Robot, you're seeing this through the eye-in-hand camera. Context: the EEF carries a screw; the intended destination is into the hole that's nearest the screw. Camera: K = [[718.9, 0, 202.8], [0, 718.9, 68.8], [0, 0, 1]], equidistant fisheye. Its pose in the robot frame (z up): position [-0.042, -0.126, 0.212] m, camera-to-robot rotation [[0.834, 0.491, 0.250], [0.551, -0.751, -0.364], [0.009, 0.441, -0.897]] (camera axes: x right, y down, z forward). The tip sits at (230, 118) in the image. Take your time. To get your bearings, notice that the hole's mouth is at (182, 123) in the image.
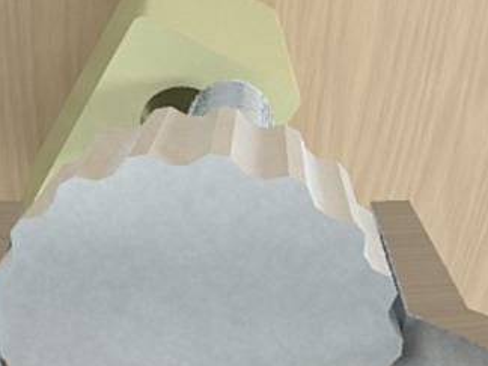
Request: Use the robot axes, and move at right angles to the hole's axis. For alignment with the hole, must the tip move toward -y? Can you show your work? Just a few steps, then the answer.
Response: Move to the right ≈ -11.9 mm, along [0.82, 0.57, 0.00]
Move away from the viewer ≈ 6.5 mm, along [0.57, -0.82, 0.00]
y: -11.9 × 0.57 + 6.5 × -0.82 = -12.1 mm
Final answer: Yes
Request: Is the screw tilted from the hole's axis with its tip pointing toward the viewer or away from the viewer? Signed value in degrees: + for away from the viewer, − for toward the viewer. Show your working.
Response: If it were straight, the screw would be seen about 30° from end-on
It's seen about 16° from end-on
Its back end leans 30 - 16 = 14° toward the viewer, so its tip points away from the viewer
Final answer: 14
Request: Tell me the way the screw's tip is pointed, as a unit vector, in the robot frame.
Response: [0.21, -0.15, -0.97]
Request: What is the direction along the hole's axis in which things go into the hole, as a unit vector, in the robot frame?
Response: [0.00, 0.00, -1.00]
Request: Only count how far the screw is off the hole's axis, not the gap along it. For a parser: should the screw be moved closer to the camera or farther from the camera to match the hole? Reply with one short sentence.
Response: It should be moved farther from the camera.
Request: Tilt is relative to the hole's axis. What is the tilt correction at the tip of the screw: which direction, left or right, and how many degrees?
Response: Left, 5°
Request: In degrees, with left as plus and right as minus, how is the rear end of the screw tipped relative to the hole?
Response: +5°
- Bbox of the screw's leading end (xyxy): [193, 81, 269, 154]
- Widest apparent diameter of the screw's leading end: 77 px
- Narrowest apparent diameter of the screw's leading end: 73 px
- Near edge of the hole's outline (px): (180, 86)
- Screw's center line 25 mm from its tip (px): (225, 152)
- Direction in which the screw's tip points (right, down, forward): [0.09, -0.21, 0.97]
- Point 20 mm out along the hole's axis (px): (180, 168)
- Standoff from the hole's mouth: 9.1 mm
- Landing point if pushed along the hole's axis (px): (229, 99)
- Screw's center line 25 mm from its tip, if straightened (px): (236, 178)
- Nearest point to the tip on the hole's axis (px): (181, 142)
